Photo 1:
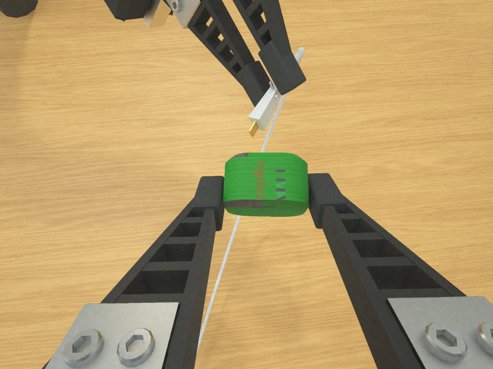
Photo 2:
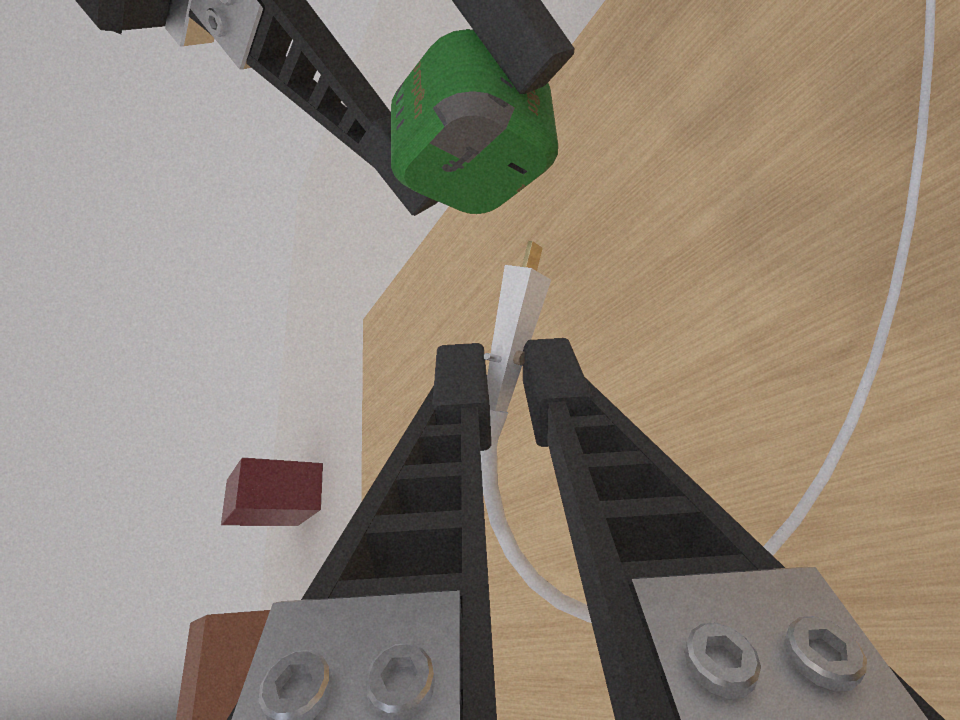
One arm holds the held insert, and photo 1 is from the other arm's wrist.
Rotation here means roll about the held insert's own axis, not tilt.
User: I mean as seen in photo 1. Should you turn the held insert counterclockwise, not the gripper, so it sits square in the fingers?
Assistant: yes
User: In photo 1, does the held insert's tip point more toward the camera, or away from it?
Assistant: toward
